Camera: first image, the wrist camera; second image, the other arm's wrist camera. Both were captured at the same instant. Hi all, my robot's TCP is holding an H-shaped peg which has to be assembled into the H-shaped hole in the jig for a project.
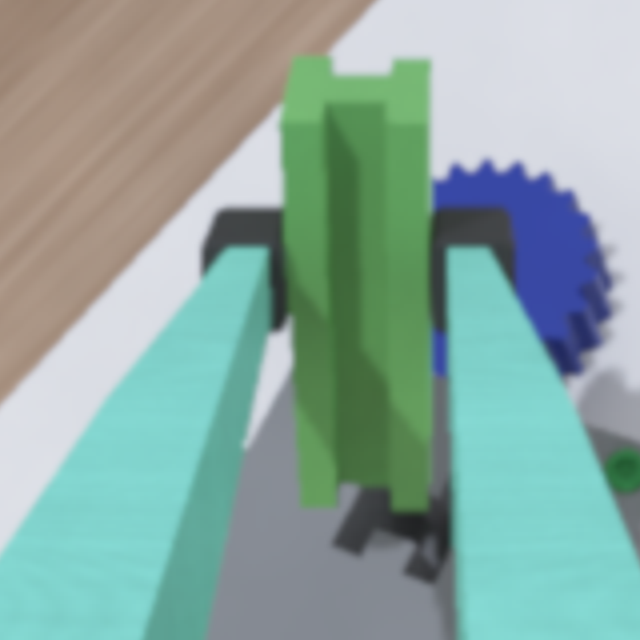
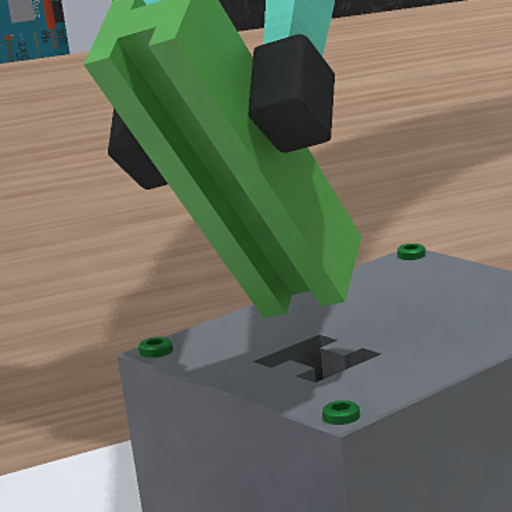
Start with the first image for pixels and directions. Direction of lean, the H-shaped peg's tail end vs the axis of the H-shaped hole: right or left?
right
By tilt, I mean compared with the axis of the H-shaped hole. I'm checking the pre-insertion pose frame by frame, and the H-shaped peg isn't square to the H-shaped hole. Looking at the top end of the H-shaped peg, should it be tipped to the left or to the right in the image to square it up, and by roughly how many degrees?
To the left, about 13.9°
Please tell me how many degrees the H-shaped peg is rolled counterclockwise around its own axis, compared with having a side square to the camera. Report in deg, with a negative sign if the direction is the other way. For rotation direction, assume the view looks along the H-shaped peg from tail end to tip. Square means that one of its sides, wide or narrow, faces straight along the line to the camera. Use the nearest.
-4.4
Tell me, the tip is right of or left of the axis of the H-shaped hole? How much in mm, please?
1.0 mm left
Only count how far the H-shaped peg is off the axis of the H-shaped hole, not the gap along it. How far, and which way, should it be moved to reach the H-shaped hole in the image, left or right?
1.0 mm right
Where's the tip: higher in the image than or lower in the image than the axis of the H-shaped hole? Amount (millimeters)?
0.6 mm higher
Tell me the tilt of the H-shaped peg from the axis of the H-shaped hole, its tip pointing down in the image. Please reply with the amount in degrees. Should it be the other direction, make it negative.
25.9
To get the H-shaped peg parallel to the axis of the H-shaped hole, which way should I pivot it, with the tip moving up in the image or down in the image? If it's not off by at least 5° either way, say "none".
up
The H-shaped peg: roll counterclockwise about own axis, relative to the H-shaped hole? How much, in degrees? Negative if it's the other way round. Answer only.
28.3
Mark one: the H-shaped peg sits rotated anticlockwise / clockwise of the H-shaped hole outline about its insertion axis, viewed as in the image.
anticlockwise
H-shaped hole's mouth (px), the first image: (407, 513)
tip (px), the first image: (367, 467)
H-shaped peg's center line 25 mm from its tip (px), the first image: (363, 323)
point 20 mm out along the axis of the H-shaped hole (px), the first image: (367, 462)
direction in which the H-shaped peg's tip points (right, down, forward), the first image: [0.00, 0.88, 0.47]
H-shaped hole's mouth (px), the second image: (317, 357)
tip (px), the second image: (313, 277)
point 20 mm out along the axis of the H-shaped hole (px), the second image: (308, 259)
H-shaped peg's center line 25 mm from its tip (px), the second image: (248, 179)
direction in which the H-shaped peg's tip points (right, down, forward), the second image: [0.37, 0.59, 0.72]
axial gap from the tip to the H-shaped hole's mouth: 16.7 mm
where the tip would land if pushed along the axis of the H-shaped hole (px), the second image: (320, 359)
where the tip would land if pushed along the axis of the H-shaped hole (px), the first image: (401, 510)
